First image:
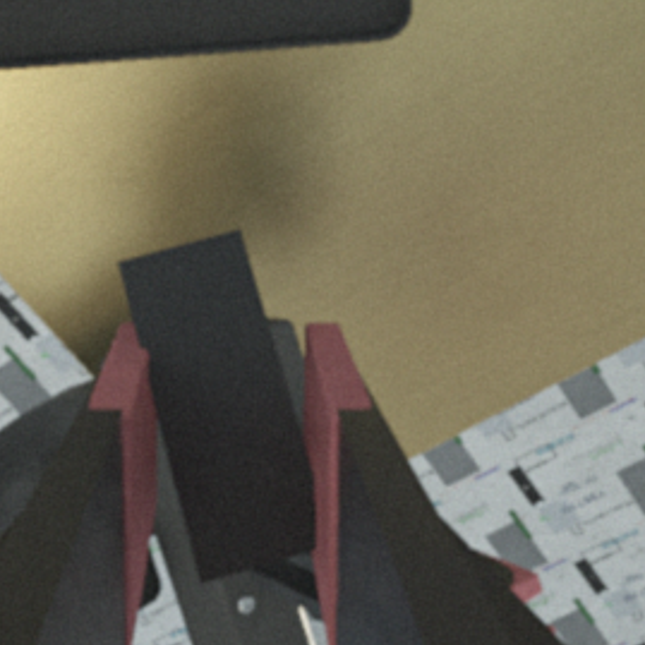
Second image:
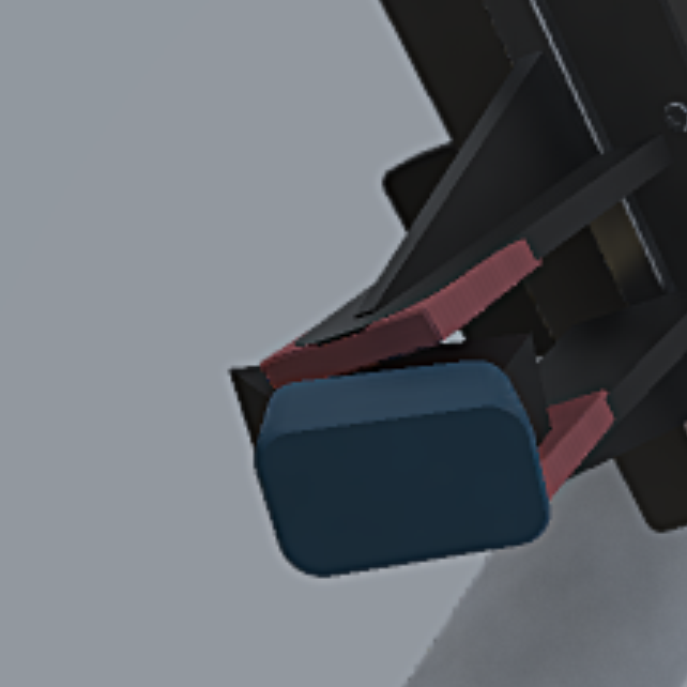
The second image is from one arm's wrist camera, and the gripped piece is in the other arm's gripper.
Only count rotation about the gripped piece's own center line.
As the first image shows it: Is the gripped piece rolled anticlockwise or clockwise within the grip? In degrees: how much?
15.7 deg anticlockwise
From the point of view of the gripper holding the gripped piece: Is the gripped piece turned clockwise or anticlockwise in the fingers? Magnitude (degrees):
15.7 deg anticlockwise
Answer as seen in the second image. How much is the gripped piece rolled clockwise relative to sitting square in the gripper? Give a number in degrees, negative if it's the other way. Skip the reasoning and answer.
+15.7
